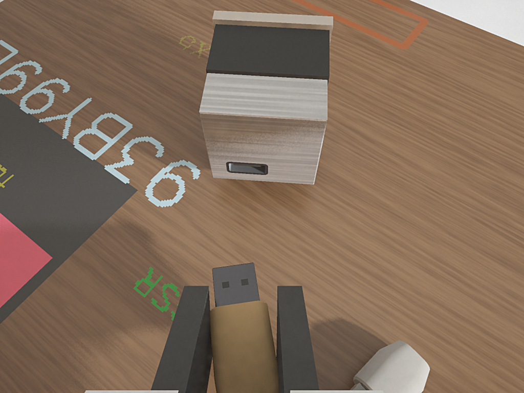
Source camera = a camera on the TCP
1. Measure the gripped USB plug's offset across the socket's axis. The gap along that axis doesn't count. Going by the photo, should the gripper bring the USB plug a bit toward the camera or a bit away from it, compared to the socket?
A bit away from the camera, 3.7 mm.
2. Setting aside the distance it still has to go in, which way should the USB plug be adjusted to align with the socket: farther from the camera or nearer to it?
Farther
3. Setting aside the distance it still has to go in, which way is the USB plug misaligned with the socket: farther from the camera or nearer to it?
Nearer
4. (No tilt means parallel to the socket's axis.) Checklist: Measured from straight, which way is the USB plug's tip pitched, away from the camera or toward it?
The tip is pitched 8° away from the camera.
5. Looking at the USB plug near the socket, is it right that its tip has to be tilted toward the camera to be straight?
Yes
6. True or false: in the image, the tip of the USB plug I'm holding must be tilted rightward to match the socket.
True
